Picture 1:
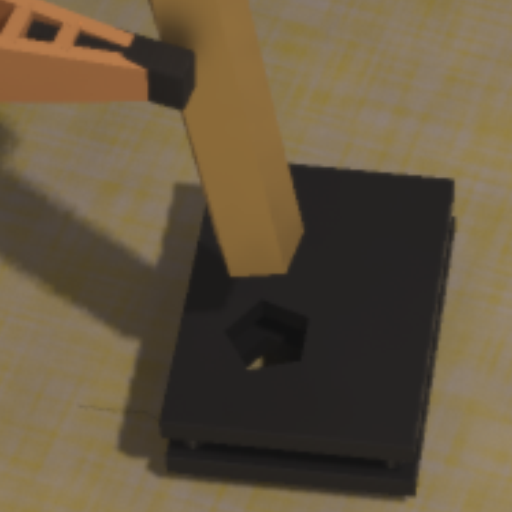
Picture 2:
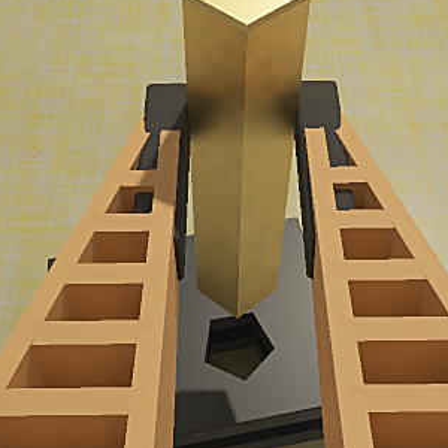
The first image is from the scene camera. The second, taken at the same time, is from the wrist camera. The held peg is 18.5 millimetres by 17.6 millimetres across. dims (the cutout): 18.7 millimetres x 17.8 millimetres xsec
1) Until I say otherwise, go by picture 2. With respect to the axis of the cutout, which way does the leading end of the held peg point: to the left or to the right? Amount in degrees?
1° left

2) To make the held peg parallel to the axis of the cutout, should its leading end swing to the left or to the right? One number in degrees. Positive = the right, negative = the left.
1

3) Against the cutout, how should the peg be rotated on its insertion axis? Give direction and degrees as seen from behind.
Anticlockwise 11°

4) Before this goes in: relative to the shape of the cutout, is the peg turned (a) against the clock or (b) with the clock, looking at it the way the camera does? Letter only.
b

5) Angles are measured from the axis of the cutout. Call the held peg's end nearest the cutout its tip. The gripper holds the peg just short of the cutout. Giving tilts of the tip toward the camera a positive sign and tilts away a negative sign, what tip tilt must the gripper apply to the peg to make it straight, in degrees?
+6°

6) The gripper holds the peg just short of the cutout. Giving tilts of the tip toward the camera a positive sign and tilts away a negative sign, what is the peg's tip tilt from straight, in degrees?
-6°
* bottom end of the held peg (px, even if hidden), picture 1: (259, 247)
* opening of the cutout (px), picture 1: (268, 335)
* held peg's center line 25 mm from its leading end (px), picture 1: (239, 171)
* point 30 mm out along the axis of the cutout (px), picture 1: (260, 252)
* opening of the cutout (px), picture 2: (237, 344)
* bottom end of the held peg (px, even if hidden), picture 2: (236, 278)
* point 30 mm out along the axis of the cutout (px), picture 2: (236, 283)
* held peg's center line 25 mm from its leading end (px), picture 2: (238, 227)
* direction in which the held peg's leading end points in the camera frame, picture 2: [0.00, 0.68, 0.74]
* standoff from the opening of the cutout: 32.1 mm
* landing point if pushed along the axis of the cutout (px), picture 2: (237, 343)
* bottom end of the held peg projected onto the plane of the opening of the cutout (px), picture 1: (269, 335)
